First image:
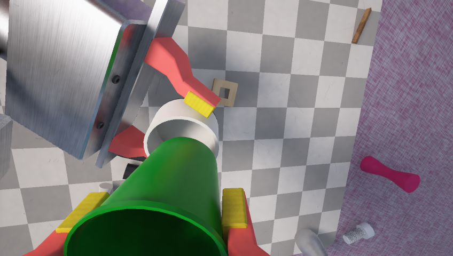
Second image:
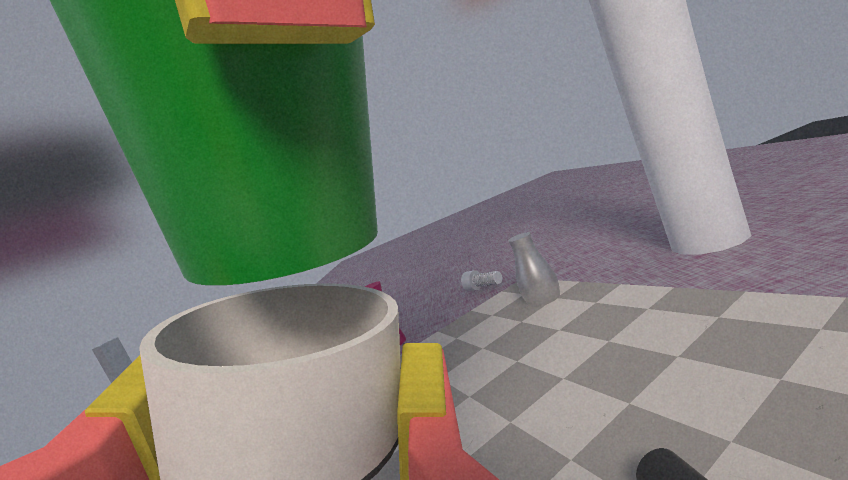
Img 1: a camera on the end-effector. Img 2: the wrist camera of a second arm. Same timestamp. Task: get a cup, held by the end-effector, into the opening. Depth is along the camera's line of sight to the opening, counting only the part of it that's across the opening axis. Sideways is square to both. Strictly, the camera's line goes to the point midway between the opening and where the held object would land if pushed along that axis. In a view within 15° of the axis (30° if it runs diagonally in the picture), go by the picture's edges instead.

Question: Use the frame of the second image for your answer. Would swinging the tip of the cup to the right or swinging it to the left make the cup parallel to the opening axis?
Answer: Left
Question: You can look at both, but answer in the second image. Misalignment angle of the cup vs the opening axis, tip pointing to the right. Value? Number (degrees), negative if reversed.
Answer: 8
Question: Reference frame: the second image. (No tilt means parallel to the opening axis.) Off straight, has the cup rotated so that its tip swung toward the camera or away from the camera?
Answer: Away from the camera
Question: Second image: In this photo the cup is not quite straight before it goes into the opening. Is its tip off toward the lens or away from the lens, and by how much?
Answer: Away from the lens, 5°
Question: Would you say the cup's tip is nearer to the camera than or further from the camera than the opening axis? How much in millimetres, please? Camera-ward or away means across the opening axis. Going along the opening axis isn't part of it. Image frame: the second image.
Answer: Further, 3.4 mm
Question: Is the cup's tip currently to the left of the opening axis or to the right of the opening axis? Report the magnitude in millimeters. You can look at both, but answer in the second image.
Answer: Right, 2.0 mm
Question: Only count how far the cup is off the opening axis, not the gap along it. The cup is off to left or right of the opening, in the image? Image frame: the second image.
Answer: Right
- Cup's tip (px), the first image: (184, 166)
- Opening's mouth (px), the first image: (181, 148)
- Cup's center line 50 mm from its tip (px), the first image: (153, 252)
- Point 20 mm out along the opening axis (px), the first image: (176, 172)
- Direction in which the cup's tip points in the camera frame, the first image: [0.01, -0.39, 0.92]
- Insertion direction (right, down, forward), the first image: [-0.05, -0.53, 0.85]
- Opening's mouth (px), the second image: (282, 314)
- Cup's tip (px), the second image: (287, 247)
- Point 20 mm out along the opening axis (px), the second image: (272, 211)
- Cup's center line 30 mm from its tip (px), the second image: (246, 85)
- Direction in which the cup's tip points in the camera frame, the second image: [0.14, 0.95, 0.29]
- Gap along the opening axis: 12.6 mm
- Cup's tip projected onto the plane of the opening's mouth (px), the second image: (293, 308)
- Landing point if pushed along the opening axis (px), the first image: (187, 151)
